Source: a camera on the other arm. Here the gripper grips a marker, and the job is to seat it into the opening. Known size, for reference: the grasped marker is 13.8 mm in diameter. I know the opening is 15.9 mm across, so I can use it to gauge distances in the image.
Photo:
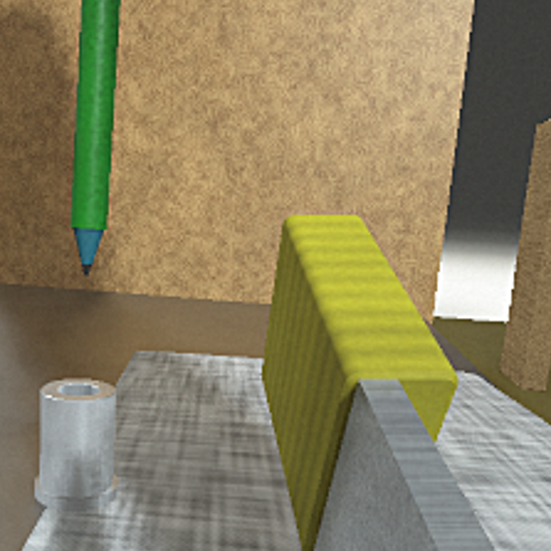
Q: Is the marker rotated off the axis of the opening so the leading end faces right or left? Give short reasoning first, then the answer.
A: Leading end at (86, 275)
50 mm back along its center line: (93, 138)
If it were straight, that would be at (89, 138)
The difference has a component of 4.1 px right
At about 2.78 px/mm, that's 4.1 / 2.78 = 1.5 mm
Its back end leans asin(1.5 / 50) = 2° that way, so its leading end points left
Answer: Left
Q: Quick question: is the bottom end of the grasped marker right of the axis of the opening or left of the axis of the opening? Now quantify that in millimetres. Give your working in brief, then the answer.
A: Leading end at (86, 275), opening at (78, 389)
Gap along the axis ≈ 44.3 mm
Pushed straight in, it lands at (83, 388)
Its miss has a component of 4.8 px right
Scale that way ≈ 2.59 px/mm
Offset = 4.8 / 2.59 = 1.9 mm
Answer: Right, 1.9 mm
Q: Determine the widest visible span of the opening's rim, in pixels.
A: 41 px
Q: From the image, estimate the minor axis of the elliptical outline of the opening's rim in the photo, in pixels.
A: 12 px
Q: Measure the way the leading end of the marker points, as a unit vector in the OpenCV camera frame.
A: [-0.07, 0.98, 0.17]
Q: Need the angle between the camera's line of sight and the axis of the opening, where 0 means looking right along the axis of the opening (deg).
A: 73 degrees
